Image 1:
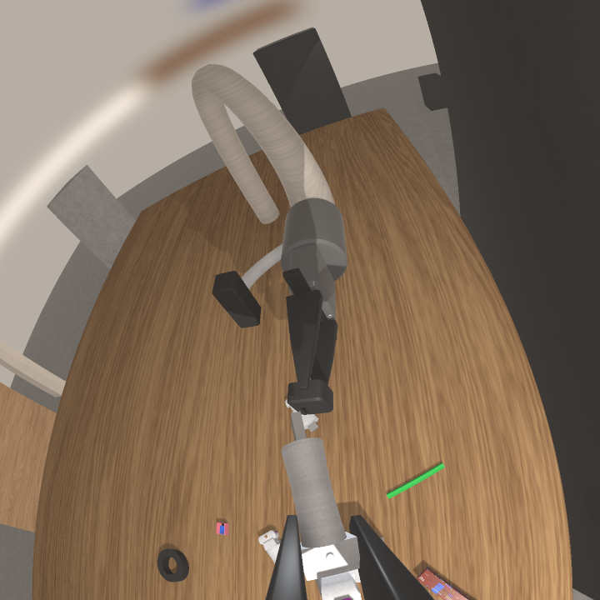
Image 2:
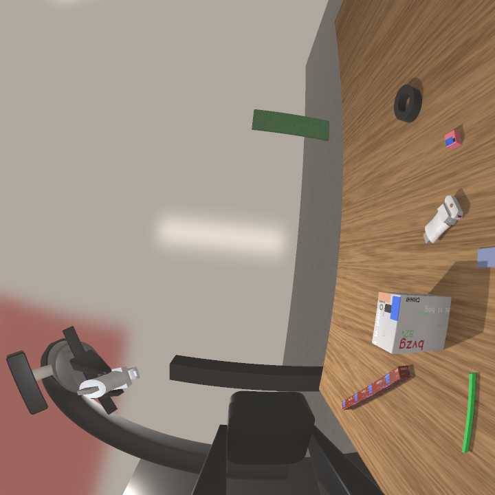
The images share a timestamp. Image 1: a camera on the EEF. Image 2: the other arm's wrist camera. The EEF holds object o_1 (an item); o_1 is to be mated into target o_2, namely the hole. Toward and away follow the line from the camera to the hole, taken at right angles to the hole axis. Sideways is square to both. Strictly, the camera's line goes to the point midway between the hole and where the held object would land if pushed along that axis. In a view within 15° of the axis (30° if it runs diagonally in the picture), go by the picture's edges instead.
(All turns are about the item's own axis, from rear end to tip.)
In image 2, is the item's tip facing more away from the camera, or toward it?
Toward

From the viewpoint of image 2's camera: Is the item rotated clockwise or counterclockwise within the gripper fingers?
Clockwise

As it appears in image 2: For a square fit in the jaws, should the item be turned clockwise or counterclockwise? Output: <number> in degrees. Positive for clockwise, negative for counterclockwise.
-4

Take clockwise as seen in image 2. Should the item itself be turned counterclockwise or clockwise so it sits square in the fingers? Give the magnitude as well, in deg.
Counterclockwise, 4 degrees
